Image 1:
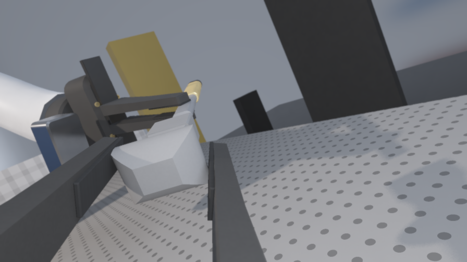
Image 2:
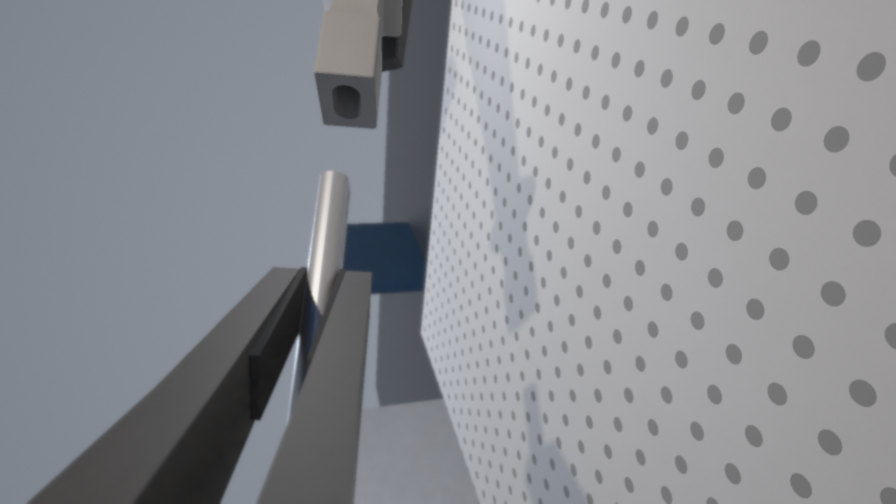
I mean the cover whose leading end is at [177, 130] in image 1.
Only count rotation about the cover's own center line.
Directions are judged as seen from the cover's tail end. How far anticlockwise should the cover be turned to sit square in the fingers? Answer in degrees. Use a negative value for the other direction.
-21.2
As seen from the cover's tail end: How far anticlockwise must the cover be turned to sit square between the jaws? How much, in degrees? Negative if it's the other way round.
-21.2
